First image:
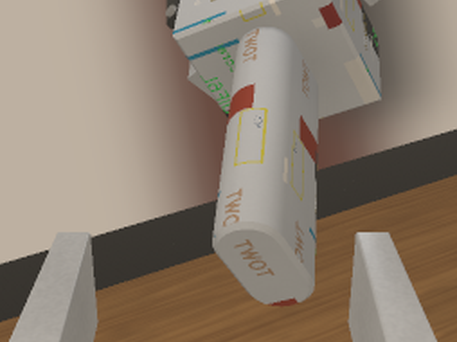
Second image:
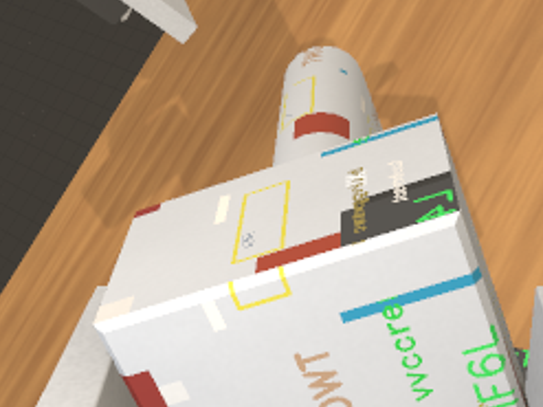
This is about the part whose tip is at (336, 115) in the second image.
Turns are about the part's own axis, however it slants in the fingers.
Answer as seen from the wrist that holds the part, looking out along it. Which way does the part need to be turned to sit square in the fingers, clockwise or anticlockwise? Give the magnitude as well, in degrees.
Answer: 19 degrees clockwise

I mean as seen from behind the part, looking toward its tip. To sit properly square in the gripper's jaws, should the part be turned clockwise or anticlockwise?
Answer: Clockwise

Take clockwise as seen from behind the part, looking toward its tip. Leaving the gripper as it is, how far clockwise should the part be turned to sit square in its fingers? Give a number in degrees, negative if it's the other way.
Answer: 19

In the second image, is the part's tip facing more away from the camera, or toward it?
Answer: Away
